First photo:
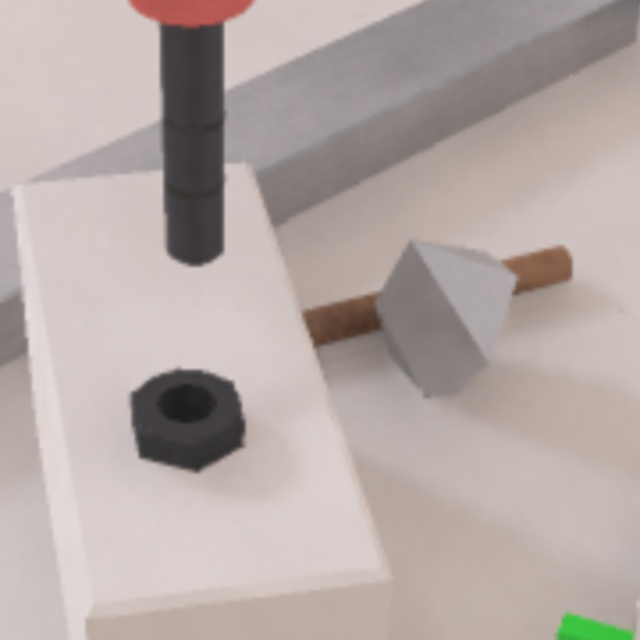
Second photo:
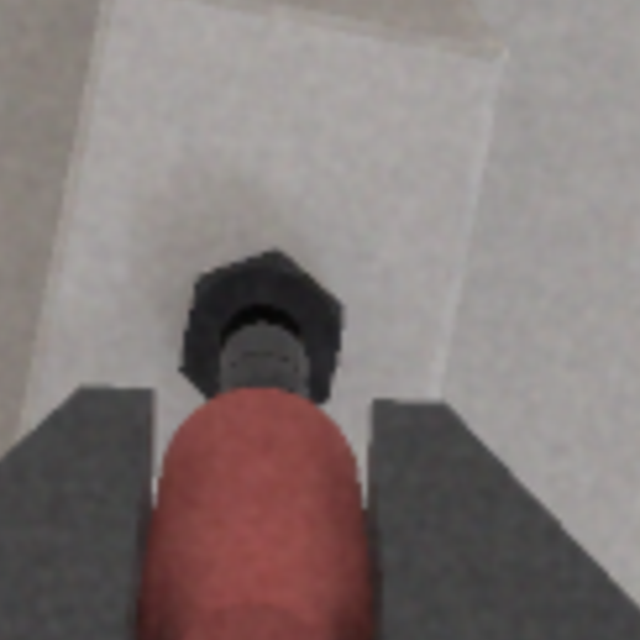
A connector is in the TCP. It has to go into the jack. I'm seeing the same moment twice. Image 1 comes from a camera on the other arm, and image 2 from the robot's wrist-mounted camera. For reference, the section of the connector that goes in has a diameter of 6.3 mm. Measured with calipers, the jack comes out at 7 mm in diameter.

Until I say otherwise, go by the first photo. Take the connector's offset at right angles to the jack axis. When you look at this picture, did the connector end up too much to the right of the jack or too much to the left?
right

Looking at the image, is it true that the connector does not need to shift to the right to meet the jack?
Yes

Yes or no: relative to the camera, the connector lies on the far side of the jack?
No

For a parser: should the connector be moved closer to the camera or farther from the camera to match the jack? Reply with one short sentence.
It should be moved farther from the camera.
